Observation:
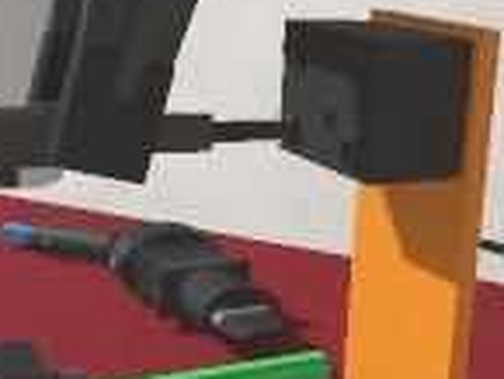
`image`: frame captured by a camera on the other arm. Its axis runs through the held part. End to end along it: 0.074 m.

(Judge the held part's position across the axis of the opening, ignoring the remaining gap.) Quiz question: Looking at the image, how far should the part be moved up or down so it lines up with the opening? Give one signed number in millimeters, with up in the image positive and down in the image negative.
+1 mm
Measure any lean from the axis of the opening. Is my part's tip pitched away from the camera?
No.
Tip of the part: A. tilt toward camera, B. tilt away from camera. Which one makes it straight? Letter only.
B
